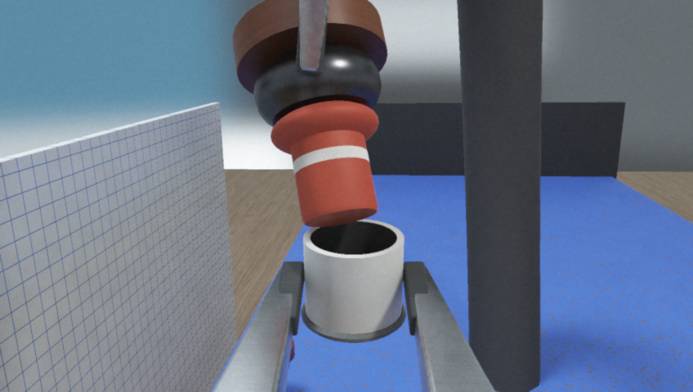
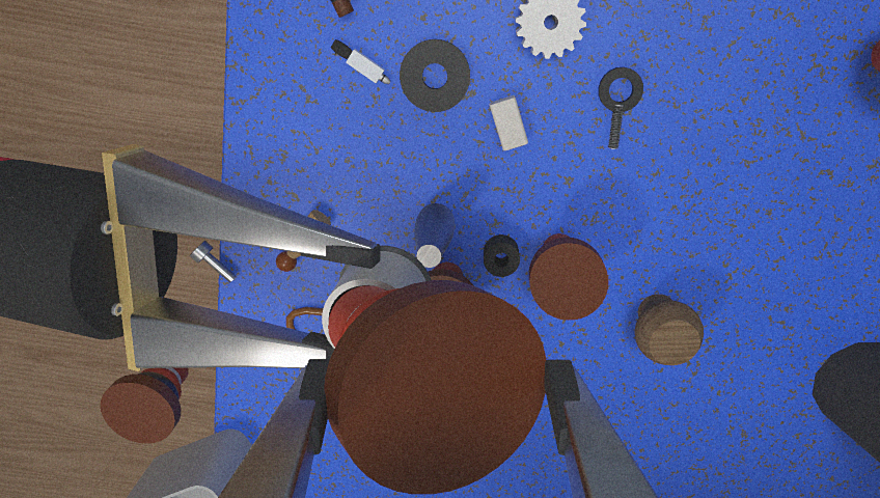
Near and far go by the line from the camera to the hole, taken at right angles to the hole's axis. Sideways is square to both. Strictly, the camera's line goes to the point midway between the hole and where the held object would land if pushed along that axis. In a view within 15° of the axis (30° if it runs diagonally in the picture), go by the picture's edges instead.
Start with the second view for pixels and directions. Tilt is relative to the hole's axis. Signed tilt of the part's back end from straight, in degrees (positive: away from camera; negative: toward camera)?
-23°
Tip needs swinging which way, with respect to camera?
Toward the camera.
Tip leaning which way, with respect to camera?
Away from the camera.
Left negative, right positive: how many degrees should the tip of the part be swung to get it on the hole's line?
24°
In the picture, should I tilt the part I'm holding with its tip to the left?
No
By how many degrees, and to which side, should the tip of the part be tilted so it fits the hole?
24° to the right
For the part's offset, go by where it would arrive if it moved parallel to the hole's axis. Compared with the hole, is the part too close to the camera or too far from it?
Too close
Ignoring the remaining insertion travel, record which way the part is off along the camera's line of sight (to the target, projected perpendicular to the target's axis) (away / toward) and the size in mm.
Toward, 3.7 mm
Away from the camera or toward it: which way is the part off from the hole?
toward
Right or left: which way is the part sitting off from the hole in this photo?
left
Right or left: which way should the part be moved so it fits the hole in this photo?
right
